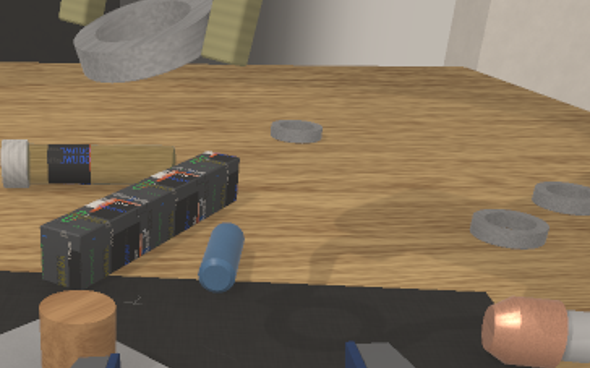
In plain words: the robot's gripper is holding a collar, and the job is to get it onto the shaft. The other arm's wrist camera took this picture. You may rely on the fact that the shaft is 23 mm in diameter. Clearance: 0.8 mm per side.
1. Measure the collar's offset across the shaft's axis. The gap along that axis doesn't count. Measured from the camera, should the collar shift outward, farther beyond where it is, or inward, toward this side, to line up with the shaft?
Outward

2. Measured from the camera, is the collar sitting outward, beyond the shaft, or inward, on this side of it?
Inward
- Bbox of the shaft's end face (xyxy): [39, 290, 115, 324]
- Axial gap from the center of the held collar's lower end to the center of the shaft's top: 75 mm
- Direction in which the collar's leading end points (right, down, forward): [0.25, 0.76, 0.60]
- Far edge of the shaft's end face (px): (79, 289)
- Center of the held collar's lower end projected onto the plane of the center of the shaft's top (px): (145, 315)

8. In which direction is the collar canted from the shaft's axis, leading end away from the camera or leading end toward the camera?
Away

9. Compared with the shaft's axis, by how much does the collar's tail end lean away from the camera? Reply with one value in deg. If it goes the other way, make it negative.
-10
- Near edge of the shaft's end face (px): (76, 324)

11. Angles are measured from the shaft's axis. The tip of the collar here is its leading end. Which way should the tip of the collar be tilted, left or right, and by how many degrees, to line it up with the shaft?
Left, 18 degrees

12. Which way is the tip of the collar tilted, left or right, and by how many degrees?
Right, 18 degrees
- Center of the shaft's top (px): (77, 306)
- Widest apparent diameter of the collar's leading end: 141 px
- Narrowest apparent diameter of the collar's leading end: 47 px
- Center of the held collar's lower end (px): (151, 51)
